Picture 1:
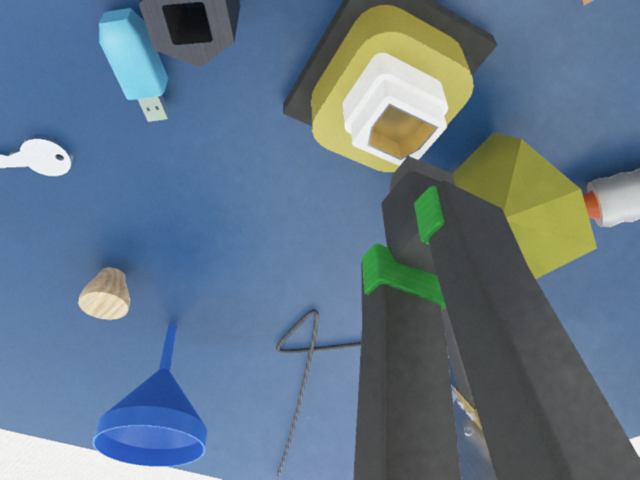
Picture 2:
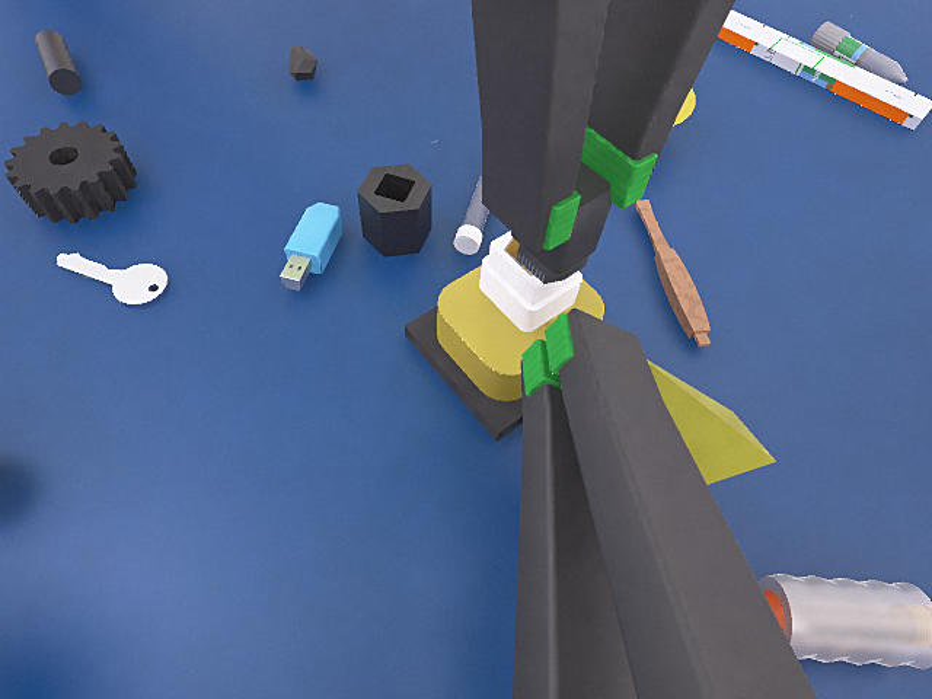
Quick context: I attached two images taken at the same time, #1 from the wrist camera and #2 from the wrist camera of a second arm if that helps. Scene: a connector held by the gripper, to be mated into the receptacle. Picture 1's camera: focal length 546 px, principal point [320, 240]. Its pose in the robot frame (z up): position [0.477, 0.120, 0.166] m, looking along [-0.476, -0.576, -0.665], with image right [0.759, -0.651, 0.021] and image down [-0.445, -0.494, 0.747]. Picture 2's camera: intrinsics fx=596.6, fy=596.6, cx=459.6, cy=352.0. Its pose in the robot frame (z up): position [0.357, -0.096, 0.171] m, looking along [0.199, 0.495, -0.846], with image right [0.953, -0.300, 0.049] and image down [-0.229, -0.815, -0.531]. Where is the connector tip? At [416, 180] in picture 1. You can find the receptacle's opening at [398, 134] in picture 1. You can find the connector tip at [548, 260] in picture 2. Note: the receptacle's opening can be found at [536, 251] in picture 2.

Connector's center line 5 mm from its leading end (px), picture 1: [419, 190]
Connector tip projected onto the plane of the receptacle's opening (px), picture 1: [412, 160]
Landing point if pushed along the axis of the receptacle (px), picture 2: [542, 280]
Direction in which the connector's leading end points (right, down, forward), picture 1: [-0.02, -0.75, 0.66]
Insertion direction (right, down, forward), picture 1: [-0.02, -0.75, 0.66]
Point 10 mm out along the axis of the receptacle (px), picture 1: [402, 154]
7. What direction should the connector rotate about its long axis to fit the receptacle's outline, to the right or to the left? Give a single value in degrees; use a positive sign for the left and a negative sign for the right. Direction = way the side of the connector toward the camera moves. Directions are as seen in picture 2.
1.7
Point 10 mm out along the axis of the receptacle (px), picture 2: [541, 229]
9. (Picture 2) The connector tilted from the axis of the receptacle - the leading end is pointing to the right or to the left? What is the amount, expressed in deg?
0.0°
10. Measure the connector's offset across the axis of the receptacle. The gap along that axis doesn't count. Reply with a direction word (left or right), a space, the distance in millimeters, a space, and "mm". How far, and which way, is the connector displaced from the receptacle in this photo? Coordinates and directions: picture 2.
right 4.2 mm
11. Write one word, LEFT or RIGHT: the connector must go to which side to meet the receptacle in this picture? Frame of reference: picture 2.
LEFT
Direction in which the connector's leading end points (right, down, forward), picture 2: [-0.05, 0.53, 0.85]
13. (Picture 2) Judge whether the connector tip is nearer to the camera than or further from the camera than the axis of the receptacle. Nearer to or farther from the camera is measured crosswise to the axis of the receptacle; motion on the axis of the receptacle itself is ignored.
Nearer
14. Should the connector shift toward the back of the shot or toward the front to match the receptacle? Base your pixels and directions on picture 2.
Toward the back
